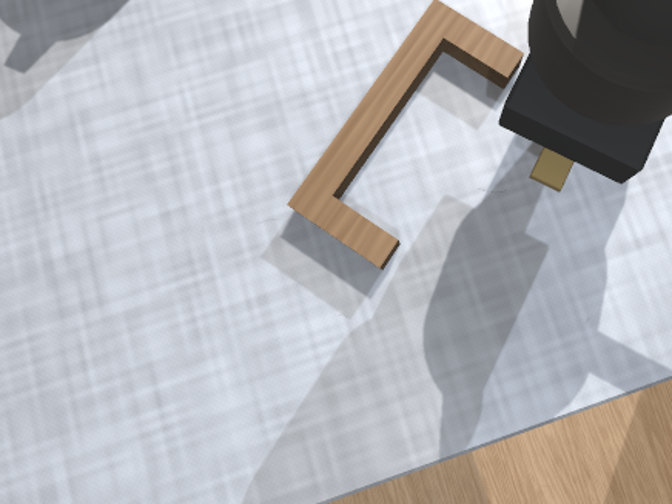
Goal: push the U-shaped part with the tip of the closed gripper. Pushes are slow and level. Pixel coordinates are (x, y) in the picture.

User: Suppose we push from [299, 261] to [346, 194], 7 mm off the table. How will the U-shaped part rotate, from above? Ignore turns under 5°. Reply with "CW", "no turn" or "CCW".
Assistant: no turn
